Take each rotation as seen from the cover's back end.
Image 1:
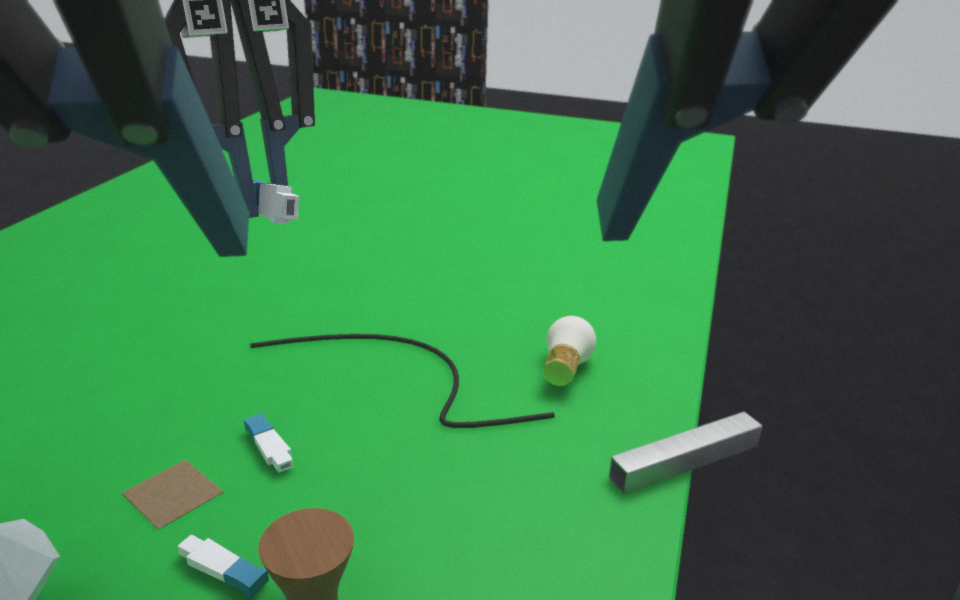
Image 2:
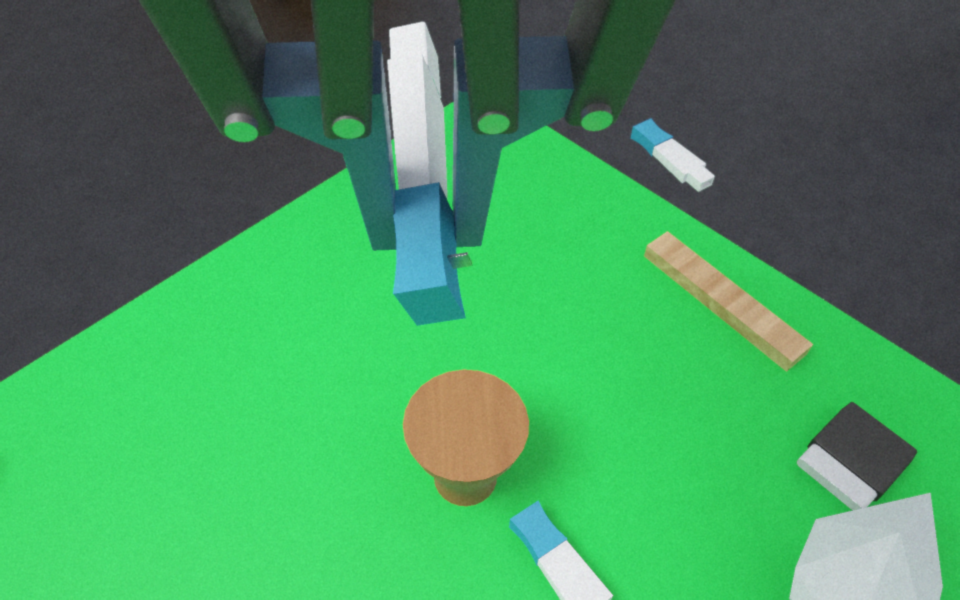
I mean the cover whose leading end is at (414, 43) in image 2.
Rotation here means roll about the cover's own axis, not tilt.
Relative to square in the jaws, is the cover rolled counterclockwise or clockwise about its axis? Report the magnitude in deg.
Counterclockwise, 14 degrees
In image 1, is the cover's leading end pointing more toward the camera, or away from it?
Toward
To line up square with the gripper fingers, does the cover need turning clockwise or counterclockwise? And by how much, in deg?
Clockwise, 14 degrees
